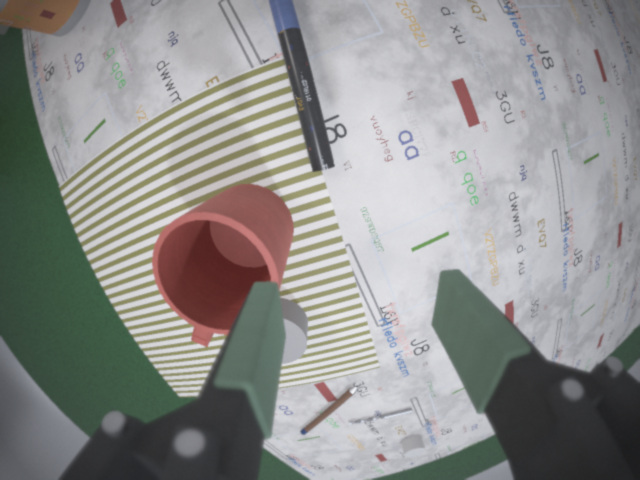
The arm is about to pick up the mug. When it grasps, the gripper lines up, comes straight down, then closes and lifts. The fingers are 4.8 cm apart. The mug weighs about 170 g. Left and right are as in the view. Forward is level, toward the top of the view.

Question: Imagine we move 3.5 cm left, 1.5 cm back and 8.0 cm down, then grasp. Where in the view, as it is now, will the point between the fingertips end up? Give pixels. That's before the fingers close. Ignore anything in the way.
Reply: (282, 251)

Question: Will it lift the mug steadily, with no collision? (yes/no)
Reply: yes

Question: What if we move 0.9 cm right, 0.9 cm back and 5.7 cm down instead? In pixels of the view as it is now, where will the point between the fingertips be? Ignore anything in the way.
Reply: (362, 257)

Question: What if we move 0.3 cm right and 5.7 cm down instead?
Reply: (350, 241)
